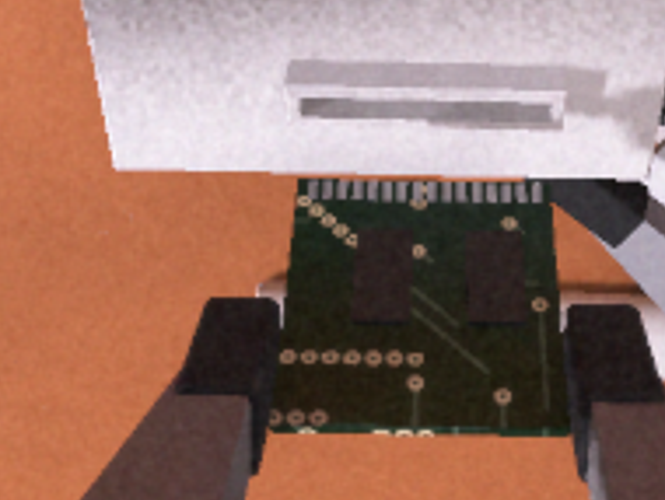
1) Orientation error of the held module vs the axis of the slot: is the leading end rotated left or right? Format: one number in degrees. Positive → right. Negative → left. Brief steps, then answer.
Leading end at (424, 183)
30 mm back along its center line: (421, 365)
If it were straight, that would be at (420, 365)
The difference has a component of 1.0 px right
At about 8.42 px/mm, that's 1.0 / 8.42 = 0.1 mm
Its rear end leans asin(0.1 / 30) = 0° that way
=> 0
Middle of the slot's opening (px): (425, 110)
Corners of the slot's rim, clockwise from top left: (299, 97), (552, 102), (550, 122), (300, 117)
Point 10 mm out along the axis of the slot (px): (424, 159)
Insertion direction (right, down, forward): [0.01, -0.66, 0.75]
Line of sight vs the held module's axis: 46 degrees
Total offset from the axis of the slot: 0.3 mm
